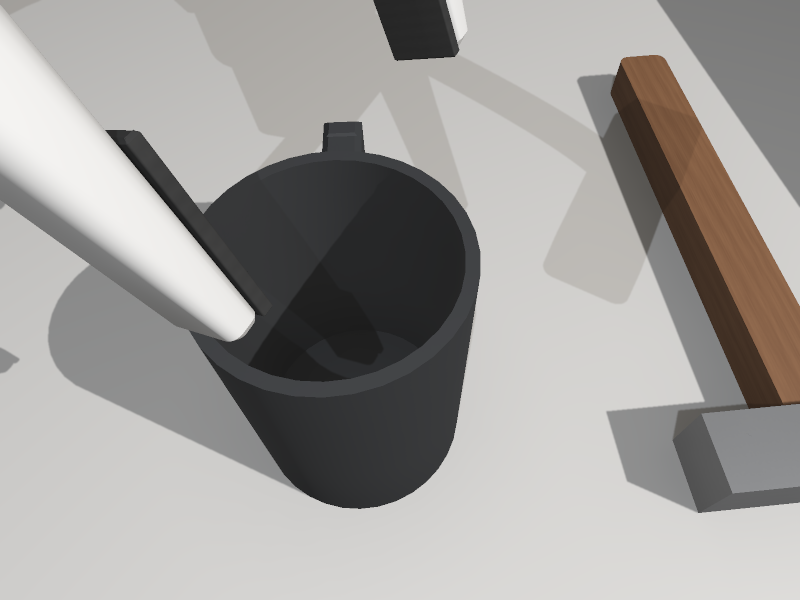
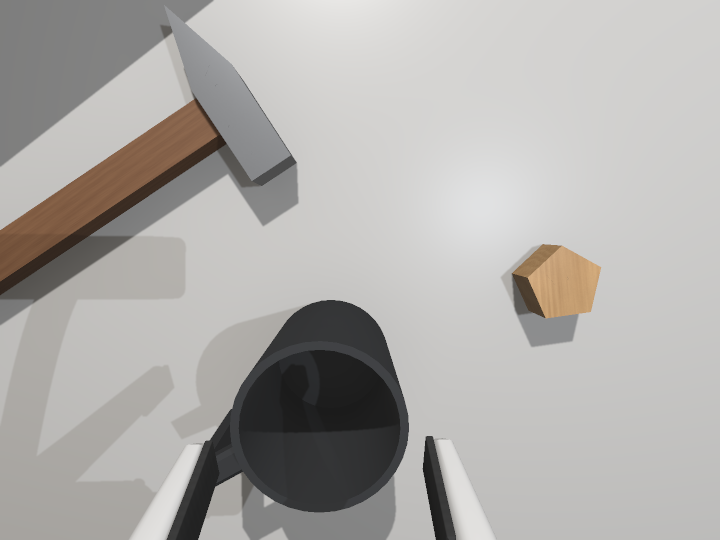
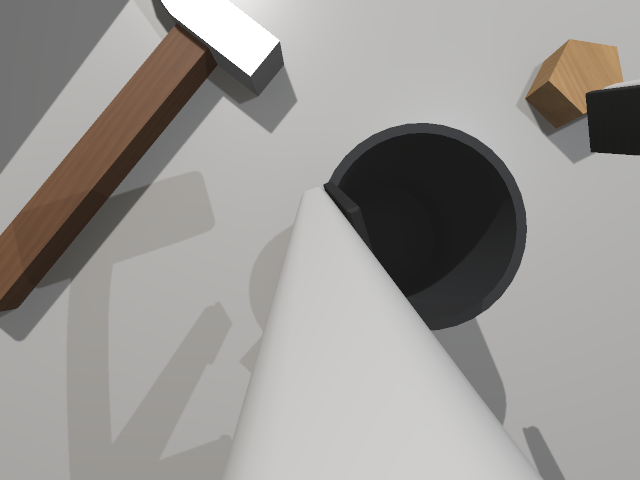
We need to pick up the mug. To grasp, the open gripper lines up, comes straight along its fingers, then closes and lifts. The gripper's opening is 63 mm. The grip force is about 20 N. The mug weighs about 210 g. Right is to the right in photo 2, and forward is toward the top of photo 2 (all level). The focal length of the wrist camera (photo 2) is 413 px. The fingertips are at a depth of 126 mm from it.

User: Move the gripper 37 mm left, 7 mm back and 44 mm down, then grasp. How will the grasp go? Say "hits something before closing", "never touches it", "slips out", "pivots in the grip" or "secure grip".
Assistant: secure grip
